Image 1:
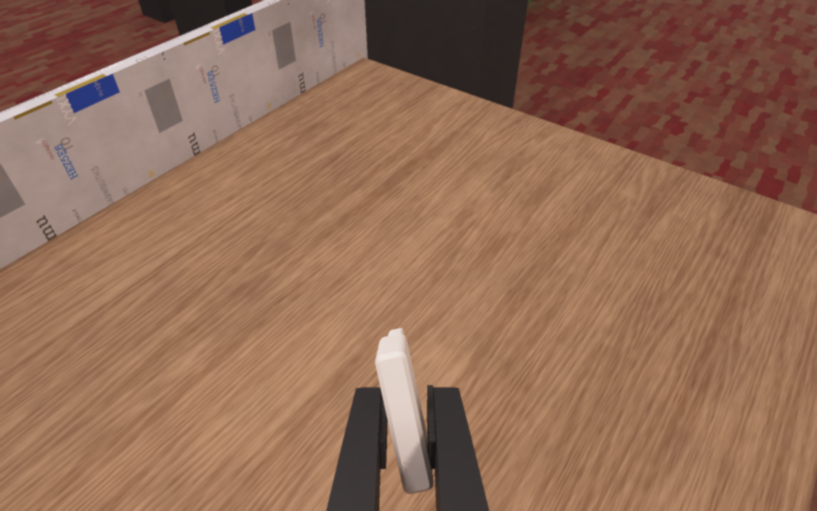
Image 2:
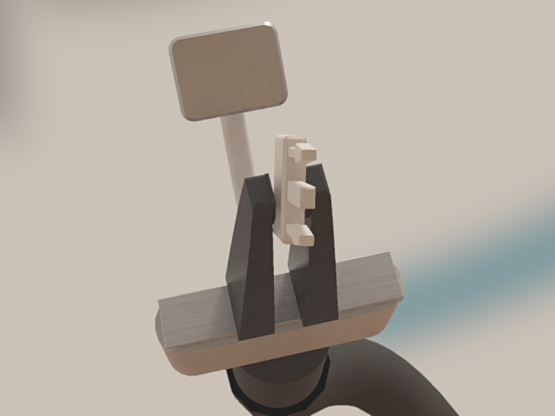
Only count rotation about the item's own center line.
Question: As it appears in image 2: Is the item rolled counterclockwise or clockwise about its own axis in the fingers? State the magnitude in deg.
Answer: 12° clockwise
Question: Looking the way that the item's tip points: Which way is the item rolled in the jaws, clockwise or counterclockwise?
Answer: counterclockwise
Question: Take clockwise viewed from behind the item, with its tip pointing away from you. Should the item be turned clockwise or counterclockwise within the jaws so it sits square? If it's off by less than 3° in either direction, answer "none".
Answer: clockwise
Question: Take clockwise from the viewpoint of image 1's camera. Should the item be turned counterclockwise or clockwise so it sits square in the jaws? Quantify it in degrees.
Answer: 12° clockwise
